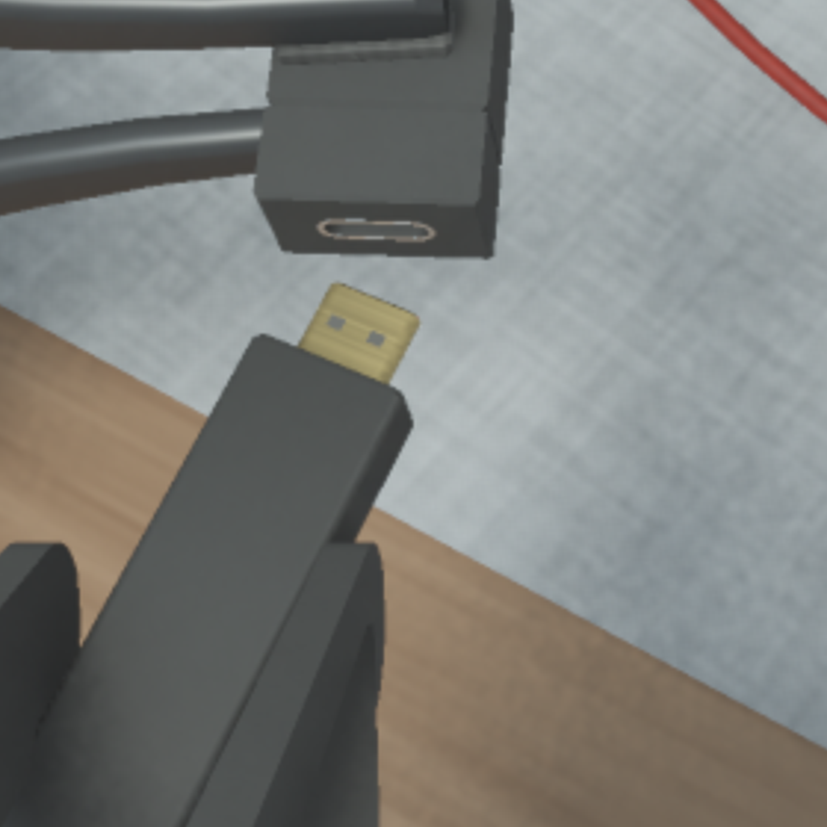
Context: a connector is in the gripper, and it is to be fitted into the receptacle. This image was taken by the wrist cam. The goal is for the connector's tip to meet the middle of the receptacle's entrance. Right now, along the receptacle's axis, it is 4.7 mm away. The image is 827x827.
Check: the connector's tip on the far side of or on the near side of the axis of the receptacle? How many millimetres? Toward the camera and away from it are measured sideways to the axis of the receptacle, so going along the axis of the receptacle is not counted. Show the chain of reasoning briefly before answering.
Tip at [377, 301], receptacle at [376, 230]
Gap along the axis ≈ 4.7 mm
Pushed straight in, it lands at [382, 248]
Its miss has a component of 17.9 px to the far side
Scale that way ≈ 4.54 px/mm
Offset = 17.9 / 4.54 = 3.9 mm
Final answer: Far side, 3.9 mm
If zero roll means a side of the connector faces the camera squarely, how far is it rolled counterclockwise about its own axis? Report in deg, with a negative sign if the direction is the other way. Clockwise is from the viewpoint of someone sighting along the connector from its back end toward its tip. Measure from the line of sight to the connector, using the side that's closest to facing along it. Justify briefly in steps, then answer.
Across its tip, its midline runs from [332, 283] to [421, 319]
Square to the camera, that would run from [332, 278] to [421, 324]
So it's rolled about 17° counterclockwise
Final answer: 17
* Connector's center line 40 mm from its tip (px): [131, 761]
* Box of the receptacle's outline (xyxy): [323, 222, 429, 237]
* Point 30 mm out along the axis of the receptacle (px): [335, 597]
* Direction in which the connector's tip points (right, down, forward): [0.39, -0.83, 0.41]
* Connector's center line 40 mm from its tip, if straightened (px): [321, 806]
